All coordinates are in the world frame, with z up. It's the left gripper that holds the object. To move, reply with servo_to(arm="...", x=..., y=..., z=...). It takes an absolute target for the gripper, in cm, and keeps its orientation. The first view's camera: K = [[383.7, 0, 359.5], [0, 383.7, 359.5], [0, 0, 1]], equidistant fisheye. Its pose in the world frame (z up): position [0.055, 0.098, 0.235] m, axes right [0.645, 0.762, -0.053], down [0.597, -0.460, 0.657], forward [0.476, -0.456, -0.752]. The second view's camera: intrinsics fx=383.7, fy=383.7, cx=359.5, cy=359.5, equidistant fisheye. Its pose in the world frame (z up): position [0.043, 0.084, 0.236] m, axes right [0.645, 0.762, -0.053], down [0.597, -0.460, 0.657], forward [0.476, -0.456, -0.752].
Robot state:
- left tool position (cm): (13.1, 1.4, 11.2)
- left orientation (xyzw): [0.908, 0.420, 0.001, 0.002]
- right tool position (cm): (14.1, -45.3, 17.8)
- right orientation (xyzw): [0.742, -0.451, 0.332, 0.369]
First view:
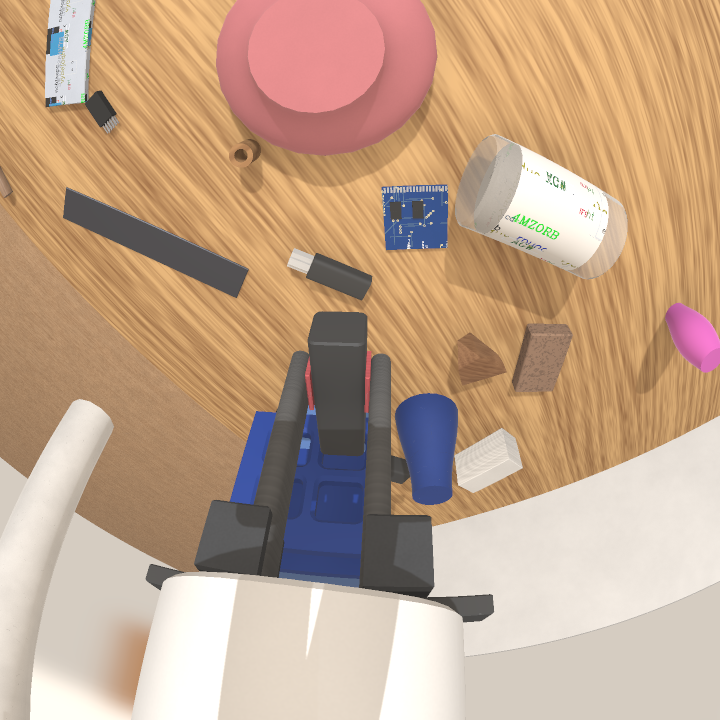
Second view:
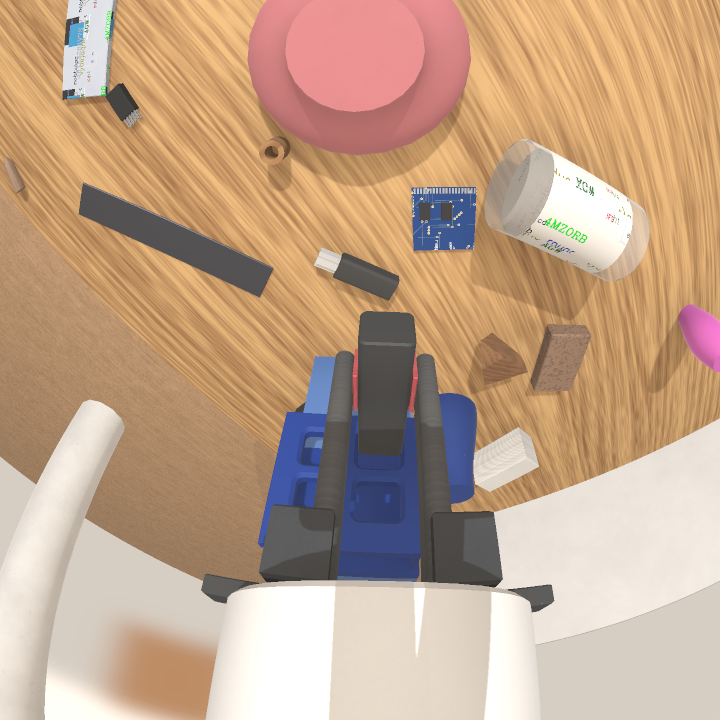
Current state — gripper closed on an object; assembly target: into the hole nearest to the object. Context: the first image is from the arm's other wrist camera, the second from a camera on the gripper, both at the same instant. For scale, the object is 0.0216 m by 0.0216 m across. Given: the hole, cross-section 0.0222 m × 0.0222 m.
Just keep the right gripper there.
servo_to(arm="right", x=14.1, y=-45.3, z=17.8)
